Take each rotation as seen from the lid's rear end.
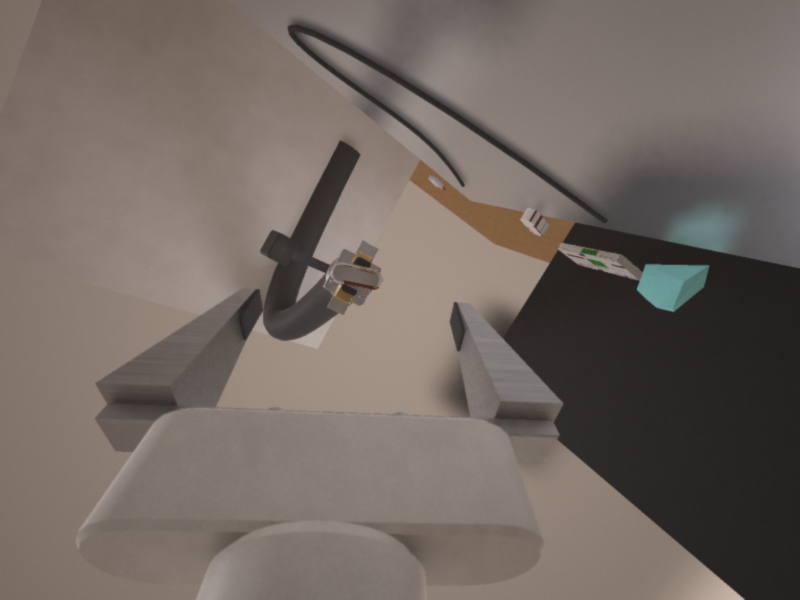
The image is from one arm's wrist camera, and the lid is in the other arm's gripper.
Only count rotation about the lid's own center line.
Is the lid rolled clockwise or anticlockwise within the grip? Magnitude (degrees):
16° clockwise
